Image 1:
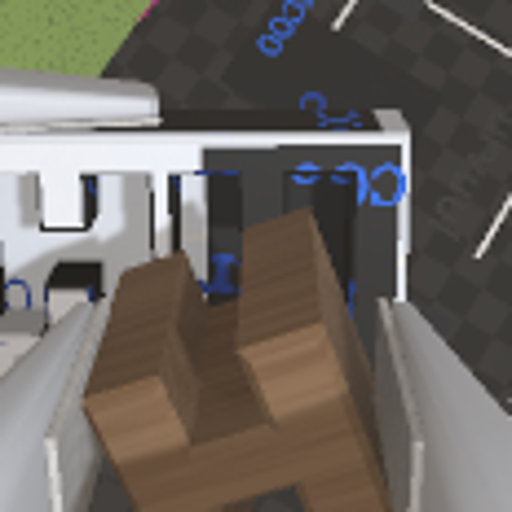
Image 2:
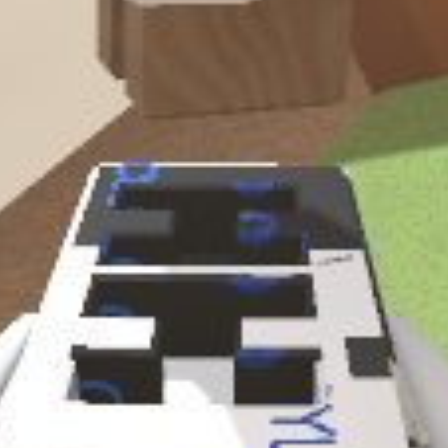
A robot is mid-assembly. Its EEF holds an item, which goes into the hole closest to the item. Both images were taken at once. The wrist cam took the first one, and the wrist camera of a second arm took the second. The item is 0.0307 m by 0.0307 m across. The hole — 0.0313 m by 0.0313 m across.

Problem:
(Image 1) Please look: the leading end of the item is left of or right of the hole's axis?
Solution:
Left

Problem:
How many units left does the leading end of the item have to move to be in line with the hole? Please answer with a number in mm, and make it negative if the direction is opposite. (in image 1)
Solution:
-2

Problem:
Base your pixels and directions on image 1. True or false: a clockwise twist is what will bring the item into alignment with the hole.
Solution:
True

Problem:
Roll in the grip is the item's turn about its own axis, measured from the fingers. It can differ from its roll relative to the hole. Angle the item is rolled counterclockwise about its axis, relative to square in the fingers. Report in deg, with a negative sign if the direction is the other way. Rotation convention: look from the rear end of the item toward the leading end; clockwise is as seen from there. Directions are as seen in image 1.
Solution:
20

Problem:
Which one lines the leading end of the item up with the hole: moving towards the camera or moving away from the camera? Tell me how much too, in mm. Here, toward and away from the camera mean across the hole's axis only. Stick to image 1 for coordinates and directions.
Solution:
Towards, 2 mm

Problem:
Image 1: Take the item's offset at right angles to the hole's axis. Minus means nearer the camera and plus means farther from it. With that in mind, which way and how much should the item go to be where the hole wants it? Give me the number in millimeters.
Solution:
-2 mm

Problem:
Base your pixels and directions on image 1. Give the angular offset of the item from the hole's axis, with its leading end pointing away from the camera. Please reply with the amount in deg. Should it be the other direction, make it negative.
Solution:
-2

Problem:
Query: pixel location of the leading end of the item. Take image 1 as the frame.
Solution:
(249, 321)

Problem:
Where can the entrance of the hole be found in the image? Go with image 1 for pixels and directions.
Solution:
(262, 260)

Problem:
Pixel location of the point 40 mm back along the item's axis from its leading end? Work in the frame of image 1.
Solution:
(244, 455)

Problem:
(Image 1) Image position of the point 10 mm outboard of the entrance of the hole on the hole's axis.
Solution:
(262, 280)

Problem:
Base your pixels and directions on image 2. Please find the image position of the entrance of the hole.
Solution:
(206, 220)

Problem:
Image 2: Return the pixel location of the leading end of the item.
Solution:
(214, 84)

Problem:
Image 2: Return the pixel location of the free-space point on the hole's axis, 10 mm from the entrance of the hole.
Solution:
(205, 164)

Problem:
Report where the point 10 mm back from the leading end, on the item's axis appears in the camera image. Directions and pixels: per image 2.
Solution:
(215, 22)

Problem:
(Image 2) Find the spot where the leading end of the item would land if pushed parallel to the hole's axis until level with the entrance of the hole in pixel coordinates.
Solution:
(215, 224)

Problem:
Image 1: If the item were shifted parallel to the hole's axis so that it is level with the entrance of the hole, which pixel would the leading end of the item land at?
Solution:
(252, 269)
